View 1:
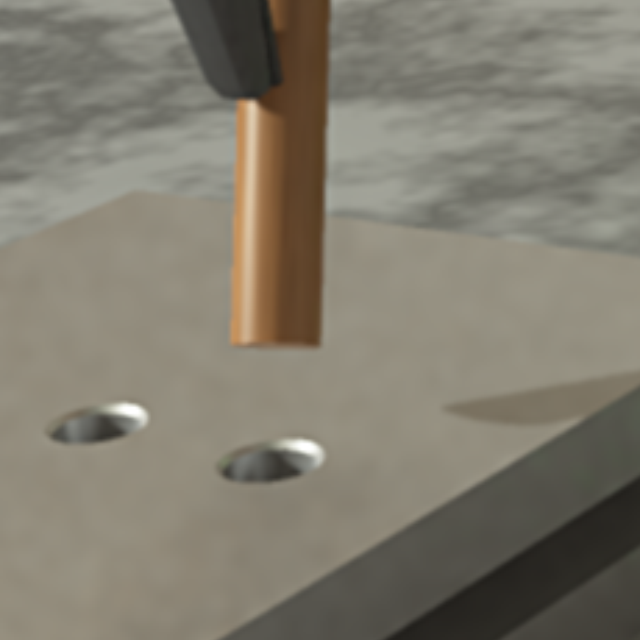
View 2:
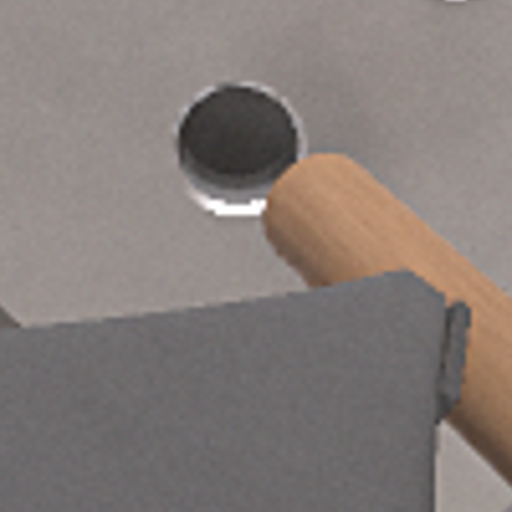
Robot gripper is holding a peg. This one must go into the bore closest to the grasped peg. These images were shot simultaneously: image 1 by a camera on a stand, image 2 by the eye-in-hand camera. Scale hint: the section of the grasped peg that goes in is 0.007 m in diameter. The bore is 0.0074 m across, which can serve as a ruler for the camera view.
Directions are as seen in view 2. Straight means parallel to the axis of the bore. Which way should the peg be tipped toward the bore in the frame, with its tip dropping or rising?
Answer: dropping
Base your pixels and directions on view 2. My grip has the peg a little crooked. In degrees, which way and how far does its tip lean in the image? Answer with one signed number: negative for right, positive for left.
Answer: 23°
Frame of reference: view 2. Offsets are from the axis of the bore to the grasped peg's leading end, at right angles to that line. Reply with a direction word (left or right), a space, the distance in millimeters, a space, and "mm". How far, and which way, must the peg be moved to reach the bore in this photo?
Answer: left 4.5 mm
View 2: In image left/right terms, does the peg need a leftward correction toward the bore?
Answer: Yes
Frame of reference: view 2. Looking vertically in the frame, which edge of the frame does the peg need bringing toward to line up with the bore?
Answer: The top edge
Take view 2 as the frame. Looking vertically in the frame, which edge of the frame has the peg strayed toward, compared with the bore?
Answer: The bottom edge
